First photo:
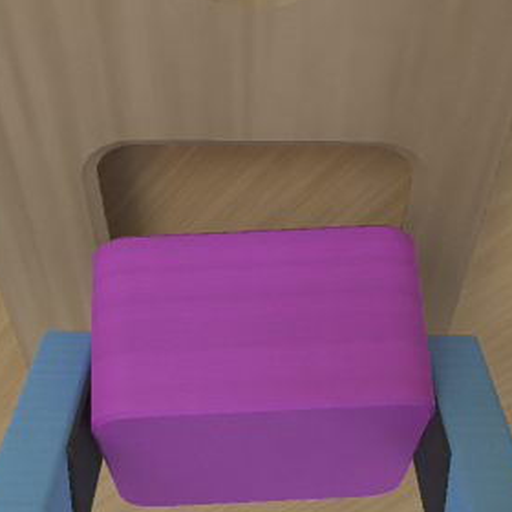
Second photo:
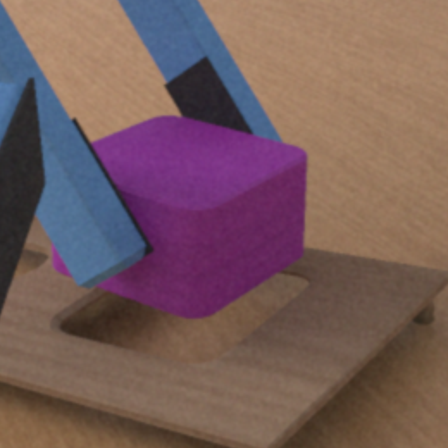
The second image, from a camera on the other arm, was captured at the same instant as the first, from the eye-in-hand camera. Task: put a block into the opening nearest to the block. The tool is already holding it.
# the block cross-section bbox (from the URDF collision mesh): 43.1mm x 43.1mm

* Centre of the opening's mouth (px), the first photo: [253, 247]
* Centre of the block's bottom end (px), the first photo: [252, 300]
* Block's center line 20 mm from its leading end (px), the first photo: [260, 428]
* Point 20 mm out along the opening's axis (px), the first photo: [252, 361]
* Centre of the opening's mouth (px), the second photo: [185, 298]
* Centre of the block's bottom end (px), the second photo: [180, 260]
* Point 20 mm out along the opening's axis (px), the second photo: [173, 216]
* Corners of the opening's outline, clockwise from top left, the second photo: [46, 325], [169, 246], [319, 273], [205, 364]
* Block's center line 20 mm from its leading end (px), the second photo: [180, 177]
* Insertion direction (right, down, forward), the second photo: [0.11, 0.95, 0.30]
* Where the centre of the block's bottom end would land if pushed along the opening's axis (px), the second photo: [185, 298]
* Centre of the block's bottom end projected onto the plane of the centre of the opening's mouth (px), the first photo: [253, 247]

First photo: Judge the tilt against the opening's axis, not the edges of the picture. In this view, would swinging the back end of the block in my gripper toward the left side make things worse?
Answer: No

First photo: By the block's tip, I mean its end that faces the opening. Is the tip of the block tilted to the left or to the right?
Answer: The tip is tilted to the left.

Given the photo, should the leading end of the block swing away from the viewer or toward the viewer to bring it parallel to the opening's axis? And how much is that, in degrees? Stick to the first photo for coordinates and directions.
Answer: Away, 7.3 degrees

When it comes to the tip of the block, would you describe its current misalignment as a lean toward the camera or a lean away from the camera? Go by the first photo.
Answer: Toward

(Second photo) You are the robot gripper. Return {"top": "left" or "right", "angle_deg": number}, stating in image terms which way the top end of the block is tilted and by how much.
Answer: {"top": "right", "angle_deg": 8.0}

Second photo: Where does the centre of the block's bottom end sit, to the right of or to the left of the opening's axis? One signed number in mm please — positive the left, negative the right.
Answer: 0.0
